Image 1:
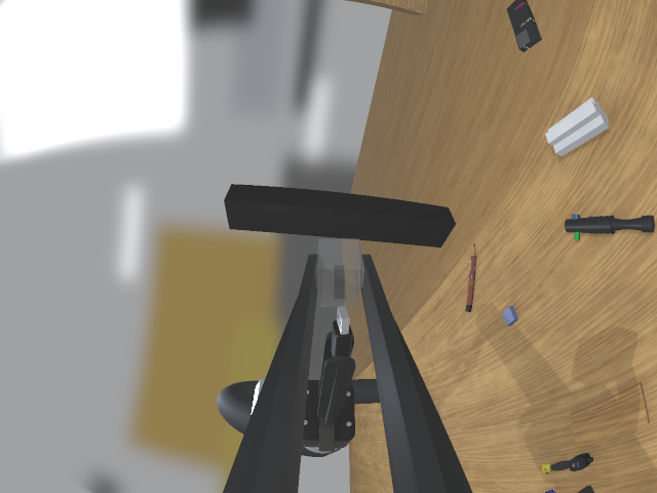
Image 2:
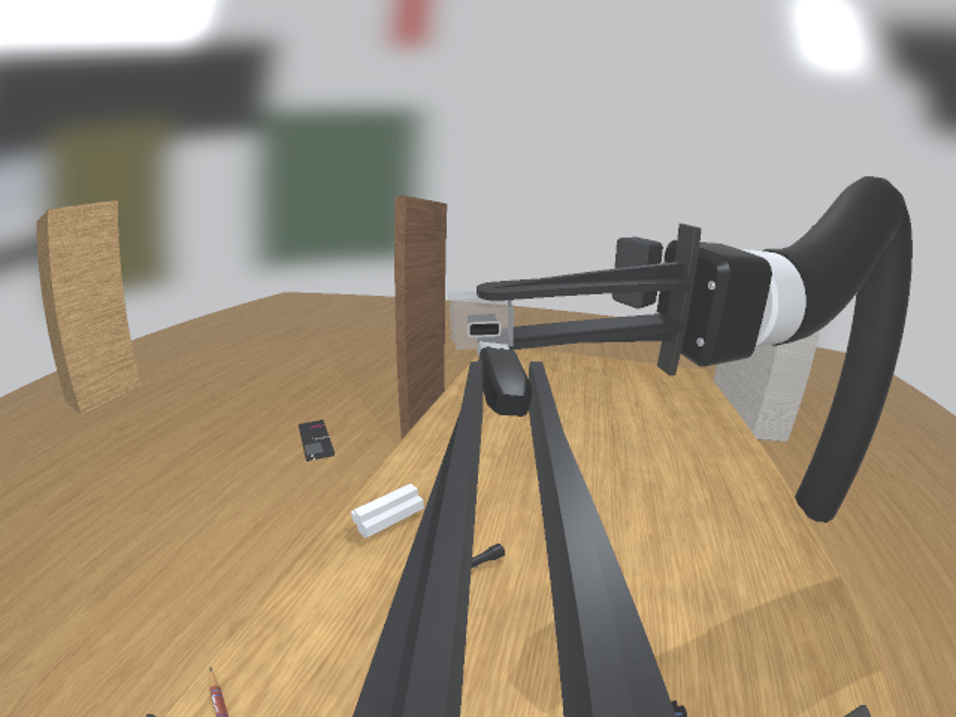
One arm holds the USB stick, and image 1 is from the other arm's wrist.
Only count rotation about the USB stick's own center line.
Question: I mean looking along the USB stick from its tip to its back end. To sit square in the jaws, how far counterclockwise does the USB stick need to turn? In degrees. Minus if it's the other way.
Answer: -11.0
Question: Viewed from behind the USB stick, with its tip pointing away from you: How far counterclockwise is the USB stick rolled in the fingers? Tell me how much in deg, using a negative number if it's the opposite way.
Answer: -11.0
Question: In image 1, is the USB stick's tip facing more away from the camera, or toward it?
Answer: toward
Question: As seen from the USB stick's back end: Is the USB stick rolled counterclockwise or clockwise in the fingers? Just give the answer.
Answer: clockwise
